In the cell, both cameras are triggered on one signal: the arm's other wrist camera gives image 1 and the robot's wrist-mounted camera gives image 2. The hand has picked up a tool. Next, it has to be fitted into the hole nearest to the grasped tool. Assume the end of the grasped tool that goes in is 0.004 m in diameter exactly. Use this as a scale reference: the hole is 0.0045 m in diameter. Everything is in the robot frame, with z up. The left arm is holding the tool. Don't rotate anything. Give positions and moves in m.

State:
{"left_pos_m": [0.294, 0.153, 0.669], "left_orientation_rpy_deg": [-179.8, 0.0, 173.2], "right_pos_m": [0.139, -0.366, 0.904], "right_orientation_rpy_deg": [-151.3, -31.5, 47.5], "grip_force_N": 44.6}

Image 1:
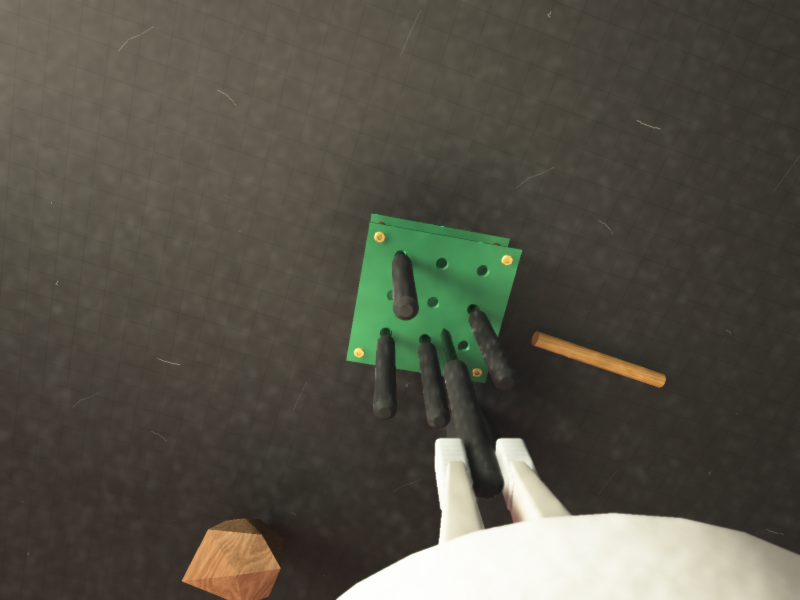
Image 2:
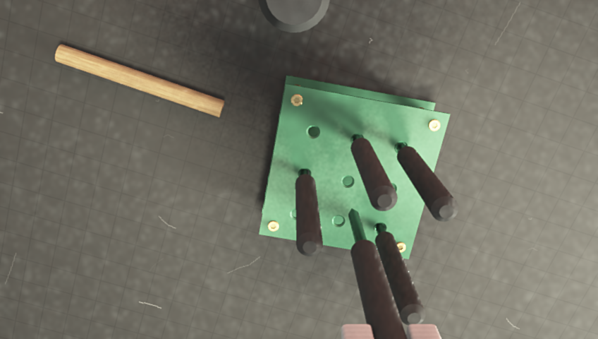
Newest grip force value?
44.6 N
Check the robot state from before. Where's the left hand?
[0.294, 0.153, 0.669]
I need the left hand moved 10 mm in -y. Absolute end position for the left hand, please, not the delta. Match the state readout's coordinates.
[0.294, 0.143, 0.669]
